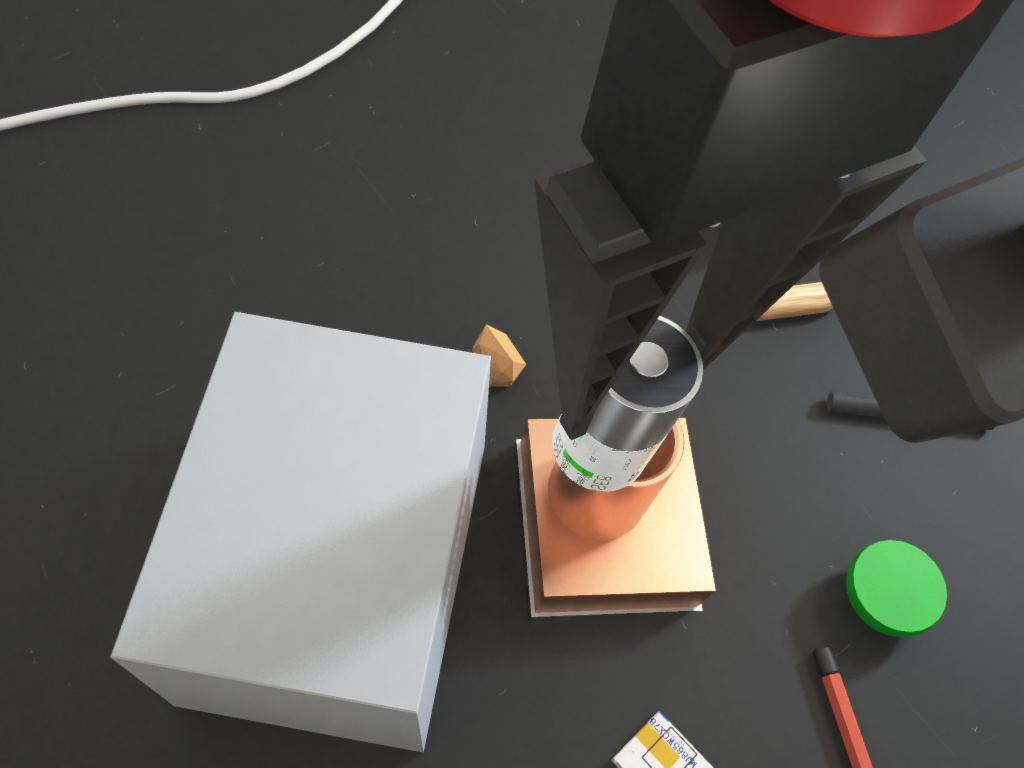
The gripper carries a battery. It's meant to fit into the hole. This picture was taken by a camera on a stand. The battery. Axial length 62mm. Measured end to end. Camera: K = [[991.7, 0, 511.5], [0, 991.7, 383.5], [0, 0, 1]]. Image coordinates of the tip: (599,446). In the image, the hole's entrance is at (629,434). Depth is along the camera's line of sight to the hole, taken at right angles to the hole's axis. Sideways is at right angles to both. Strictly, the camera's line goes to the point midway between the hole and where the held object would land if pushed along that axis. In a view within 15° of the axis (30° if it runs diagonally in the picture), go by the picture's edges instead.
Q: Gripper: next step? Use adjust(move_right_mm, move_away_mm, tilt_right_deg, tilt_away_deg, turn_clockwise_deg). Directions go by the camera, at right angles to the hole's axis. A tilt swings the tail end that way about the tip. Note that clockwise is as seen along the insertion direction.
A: adjust(7.1, 17.7, -1, 0, 0)
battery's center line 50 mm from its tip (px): (637,378)
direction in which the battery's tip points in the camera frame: [-0.15, 0.46, 0.87]
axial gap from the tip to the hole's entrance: 14 mm
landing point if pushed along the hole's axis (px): (590,463)
